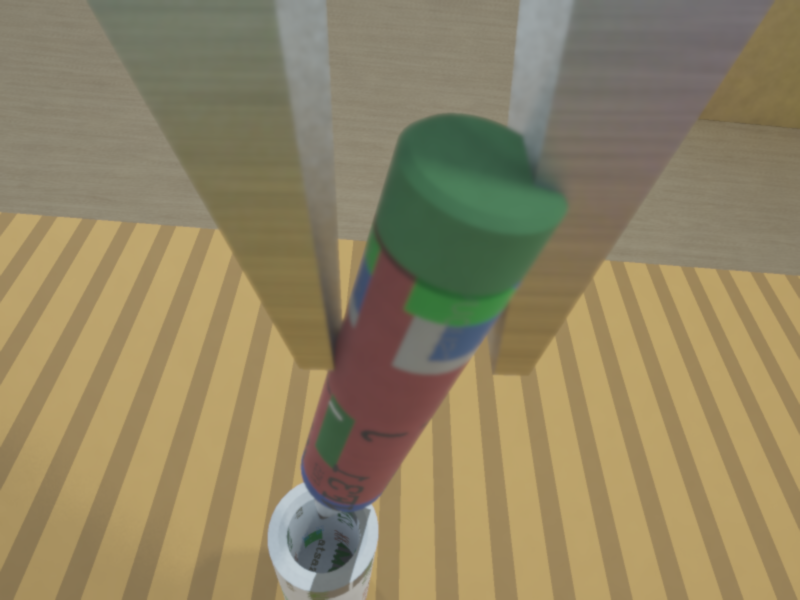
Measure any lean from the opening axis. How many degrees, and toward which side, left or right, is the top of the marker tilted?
10 degrees, right

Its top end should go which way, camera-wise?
Away from the camera.

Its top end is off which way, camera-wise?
Toward the camera.
